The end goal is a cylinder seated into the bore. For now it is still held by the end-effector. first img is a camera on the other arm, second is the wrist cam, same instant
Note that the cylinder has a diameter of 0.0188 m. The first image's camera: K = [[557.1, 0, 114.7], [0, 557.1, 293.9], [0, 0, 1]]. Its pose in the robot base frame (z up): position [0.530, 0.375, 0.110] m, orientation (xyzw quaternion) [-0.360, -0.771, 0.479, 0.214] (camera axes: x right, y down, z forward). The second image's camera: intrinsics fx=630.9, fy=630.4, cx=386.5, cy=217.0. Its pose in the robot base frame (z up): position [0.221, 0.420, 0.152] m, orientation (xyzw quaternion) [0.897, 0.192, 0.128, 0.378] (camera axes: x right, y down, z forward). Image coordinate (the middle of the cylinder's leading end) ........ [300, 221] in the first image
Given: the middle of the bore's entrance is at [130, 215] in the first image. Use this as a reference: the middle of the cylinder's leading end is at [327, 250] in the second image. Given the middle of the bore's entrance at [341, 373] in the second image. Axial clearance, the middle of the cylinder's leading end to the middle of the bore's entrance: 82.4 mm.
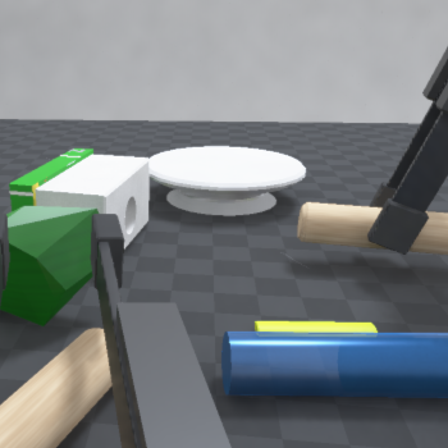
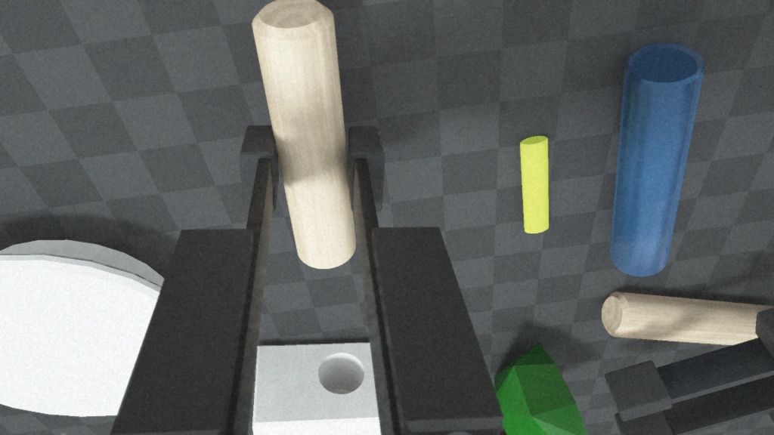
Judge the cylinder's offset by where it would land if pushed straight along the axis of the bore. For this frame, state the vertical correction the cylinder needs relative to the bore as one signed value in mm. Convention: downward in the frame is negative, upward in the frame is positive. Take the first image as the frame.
-4 mm
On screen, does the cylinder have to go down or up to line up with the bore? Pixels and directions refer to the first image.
Down
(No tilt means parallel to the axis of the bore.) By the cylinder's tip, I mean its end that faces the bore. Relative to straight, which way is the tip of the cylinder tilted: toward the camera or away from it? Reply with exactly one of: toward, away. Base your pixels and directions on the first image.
toward
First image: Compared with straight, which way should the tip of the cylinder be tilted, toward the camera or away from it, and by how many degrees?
Away from the camera, 6°
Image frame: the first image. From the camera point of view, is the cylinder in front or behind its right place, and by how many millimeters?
Behind, 5 mm
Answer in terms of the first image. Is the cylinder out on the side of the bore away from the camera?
Yes
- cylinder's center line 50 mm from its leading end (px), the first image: [413, 231]
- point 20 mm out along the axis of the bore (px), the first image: [168, 219]
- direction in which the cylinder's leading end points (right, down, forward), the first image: [-0.98, -0.11, 0.19]
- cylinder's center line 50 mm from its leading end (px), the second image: [308, 125]
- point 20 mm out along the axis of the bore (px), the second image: [342, 347]
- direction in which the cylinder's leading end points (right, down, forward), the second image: [0.03, 0.70, 0.71]
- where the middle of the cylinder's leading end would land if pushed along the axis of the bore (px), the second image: [325, 378]
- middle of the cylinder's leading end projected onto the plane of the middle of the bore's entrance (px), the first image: [134, 207]
